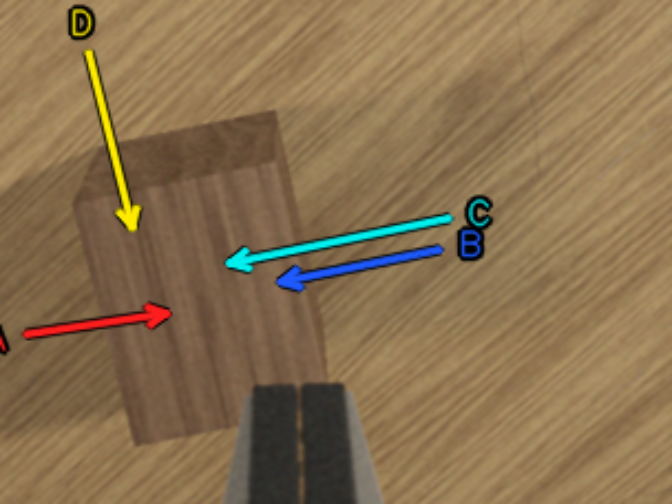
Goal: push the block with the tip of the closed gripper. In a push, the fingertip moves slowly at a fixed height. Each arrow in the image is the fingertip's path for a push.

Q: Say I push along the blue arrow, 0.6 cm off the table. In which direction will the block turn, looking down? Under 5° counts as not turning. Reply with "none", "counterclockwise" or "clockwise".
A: clockwise
